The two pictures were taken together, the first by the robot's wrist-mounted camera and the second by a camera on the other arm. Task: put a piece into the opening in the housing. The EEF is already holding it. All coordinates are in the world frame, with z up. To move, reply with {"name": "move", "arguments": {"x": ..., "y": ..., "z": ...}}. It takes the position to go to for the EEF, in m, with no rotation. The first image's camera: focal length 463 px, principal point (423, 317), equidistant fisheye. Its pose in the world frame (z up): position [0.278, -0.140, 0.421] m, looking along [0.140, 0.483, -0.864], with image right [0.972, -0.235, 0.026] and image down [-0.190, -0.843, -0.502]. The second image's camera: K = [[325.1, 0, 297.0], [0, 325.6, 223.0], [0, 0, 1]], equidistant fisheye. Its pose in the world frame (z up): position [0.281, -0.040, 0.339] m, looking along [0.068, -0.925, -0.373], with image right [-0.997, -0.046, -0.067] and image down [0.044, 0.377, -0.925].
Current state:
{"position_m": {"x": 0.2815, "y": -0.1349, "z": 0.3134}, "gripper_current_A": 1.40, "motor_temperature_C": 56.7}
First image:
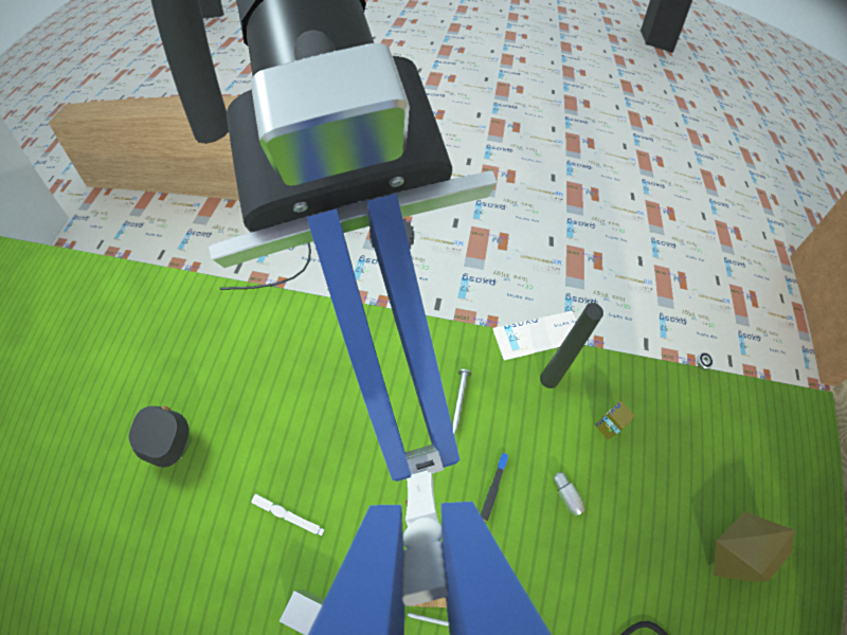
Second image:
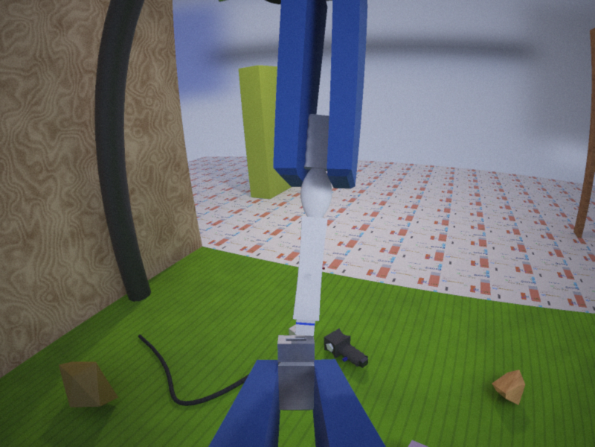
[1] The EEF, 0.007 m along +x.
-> {"name": "move", "arguments": {"x": 0.2885, "y": -0.1349, "z": 0.3134}}

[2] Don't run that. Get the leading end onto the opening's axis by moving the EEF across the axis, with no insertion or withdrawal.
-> {"name": "move", "arguments": {"x": 0.2838, "y": -0.1324, "z": 0.3144}}
